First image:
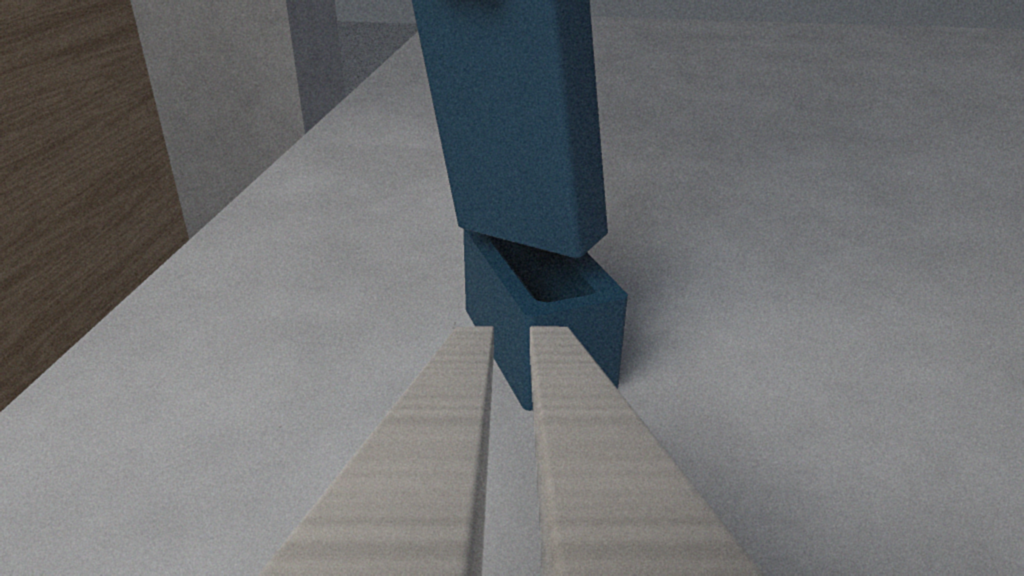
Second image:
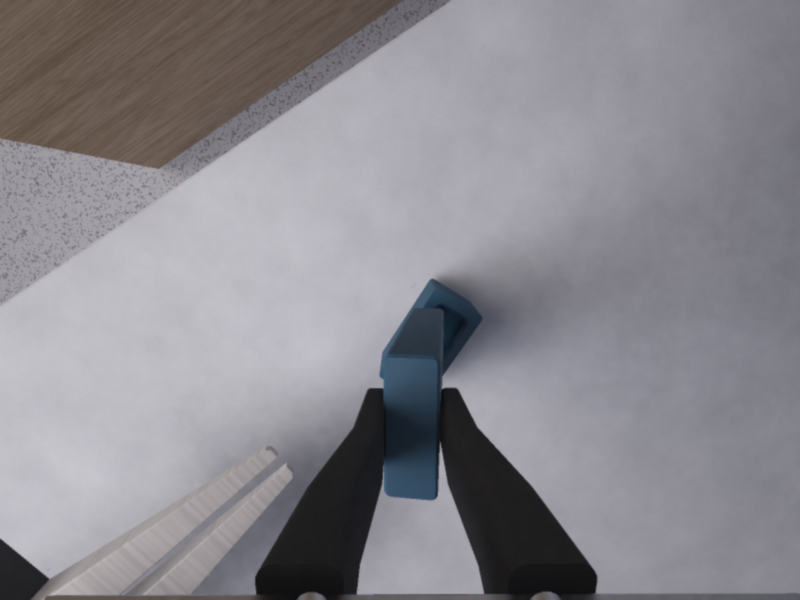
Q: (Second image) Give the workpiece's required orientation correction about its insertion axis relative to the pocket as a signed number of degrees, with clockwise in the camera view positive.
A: 32°
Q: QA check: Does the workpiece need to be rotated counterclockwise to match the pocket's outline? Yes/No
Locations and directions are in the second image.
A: No
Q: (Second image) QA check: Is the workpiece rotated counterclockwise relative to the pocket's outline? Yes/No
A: Yes
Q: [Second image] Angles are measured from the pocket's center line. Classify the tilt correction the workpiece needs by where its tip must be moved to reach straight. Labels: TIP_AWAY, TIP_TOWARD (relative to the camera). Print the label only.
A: TIP_TOWARD
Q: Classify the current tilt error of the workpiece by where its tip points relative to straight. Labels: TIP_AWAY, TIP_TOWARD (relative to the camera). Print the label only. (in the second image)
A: TIP_AWAY
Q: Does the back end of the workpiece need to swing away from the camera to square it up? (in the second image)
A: Yes
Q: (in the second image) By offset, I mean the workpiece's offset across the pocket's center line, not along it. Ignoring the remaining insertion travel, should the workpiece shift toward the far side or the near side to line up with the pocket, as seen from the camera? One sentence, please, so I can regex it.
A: It should shift toward the far side.
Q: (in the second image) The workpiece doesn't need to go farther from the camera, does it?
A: Yes, it does.
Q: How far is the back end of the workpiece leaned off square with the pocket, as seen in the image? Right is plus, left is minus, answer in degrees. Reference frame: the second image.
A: -6°
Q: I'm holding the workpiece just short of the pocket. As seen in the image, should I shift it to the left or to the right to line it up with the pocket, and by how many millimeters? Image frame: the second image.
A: To the right, 2.1 mm
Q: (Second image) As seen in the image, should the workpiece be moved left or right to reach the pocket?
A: Right
